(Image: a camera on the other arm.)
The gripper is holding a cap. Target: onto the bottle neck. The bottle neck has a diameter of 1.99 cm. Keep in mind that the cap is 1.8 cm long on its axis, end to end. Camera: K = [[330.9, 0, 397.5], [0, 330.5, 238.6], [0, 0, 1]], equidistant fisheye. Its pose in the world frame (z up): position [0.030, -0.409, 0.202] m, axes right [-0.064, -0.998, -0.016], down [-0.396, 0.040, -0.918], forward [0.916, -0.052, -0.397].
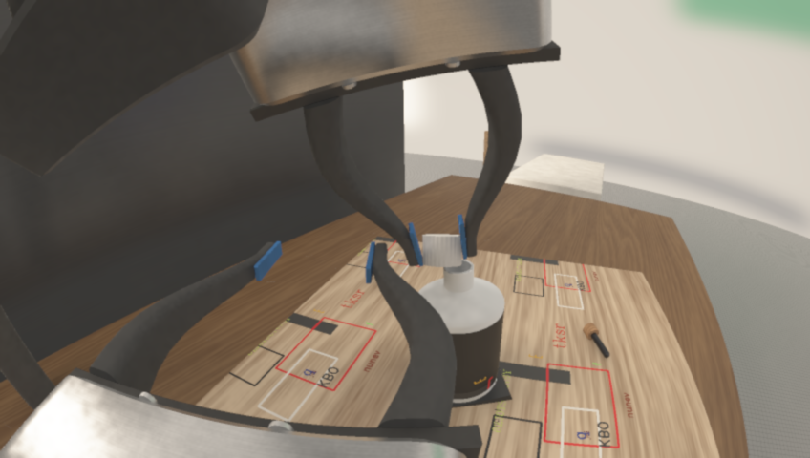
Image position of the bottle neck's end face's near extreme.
[459, 273]

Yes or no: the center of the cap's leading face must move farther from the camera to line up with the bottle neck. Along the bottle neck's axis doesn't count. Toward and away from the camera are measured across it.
Yes

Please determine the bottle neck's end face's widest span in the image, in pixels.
31

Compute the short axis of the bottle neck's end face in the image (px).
15

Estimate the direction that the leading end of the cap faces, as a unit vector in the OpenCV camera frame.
[-0.01, 1.00, 0.06]

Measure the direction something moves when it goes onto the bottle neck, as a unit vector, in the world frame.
[0.00, -0.09, -1.00]

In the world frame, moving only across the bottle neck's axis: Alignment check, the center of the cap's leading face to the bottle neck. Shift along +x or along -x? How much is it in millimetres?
5 mm +x

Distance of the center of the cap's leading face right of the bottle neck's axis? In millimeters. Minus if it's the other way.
-10

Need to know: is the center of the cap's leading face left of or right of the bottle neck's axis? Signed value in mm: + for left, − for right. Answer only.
10

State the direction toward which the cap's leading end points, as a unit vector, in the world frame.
[-0.34, 0.04, -0.94]

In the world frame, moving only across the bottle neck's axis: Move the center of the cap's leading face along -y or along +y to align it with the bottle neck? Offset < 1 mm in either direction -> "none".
-y

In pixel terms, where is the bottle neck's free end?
[458, 266]

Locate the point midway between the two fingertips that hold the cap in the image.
[442, 258]

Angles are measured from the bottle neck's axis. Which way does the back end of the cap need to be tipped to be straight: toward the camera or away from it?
The back end needs to be tipped toward the camera.

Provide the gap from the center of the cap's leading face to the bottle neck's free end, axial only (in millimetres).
5

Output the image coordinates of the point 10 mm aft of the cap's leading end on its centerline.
[442, 248]

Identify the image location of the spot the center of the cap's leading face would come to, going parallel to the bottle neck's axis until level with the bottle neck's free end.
[442, 272]

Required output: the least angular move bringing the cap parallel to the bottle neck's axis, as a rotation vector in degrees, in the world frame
[-8, -20, 2]

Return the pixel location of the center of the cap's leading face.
[441, 264]
